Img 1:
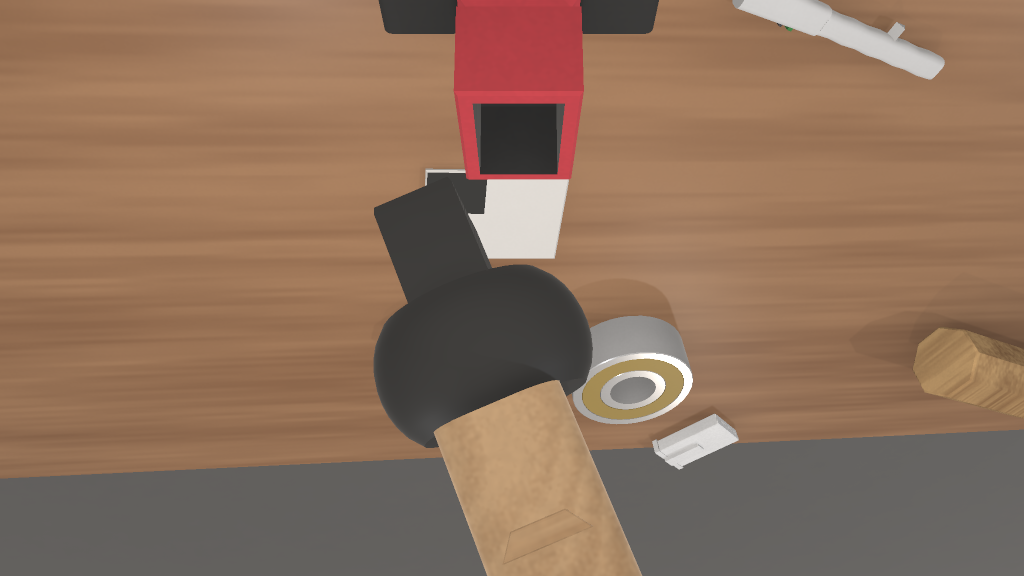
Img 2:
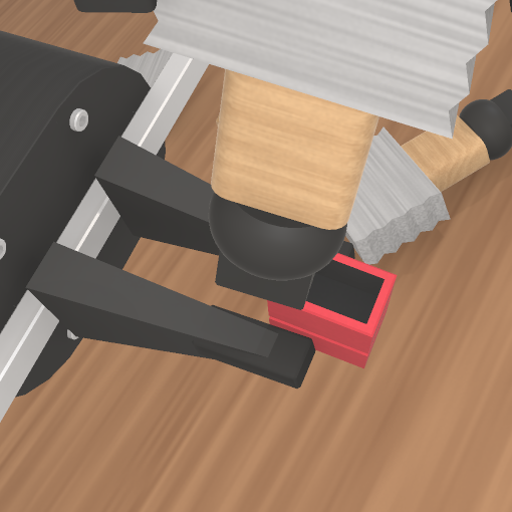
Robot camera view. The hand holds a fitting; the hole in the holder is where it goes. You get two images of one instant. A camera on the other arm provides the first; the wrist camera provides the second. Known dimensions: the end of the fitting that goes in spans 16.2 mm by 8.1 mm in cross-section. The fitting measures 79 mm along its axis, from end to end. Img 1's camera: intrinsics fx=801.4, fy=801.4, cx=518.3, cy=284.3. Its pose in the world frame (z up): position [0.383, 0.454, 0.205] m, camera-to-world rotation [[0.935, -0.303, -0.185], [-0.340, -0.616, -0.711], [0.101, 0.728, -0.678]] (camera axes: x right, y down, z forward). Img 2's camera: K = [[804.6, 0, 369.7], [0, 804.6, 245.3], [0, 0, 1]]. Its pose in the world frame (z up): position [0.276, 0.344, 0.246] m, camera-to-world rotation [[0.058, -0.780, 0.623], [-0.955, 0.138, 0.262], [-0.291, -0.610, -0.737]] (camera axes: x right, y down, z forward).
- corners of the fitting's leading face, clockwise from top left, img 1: (374, 207), (447, 176), (472, 225), (410, 251)
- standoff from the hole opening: 14.0 mm
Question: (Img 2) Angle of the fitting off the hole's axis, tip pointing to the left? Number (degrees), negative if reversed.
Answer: 10
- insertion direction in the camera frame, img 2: [-0.08, 0.42, 0.90]
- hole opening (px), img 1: (518, 142)
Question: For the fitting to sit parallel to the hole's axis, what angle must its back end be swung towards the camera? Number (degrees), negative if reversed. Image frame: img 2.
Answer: 20
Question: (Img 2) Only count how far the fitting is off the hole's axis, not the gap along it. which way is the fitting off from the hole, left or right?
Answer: left
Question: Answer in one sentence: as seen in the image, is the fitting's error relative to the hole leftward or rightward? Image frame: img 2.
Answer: Its error is leftward.
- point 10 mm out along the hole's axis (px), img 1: (518, 217)
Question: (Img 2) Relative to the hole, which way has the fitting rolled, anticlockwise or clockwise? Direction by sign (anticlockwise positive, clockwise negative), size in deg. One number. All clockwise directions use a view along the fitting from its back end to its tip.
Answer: 7
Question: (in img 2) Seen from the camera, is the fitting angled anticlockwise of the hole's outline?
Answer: Yes
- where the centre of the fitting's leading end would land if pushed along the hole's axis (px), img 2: (267, 309)
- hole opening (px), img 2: (332, 285)
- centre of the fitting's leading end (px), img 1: (427, 217)
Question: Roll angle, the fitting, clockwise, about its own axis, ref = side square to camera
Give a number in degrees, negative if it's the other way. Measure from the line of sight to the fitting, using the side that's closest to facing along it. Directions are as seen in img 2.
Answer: 7
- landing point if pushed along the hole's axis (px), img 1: (431, 100)
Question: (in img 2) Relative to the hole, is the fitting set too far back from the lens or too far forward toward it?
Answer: Too far forward toward the lens, 5.2 mm.
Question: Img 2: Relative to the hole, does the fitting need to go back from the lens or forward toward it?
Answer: Back from the lens, 5.2 mm.
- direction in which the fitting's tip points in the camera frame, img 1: [-0.38, -0.89, 0.26]
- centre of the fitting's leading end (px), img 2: (264, 282)
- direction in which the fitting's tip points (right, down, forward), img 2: [-0.23, 0.70, 0.68]
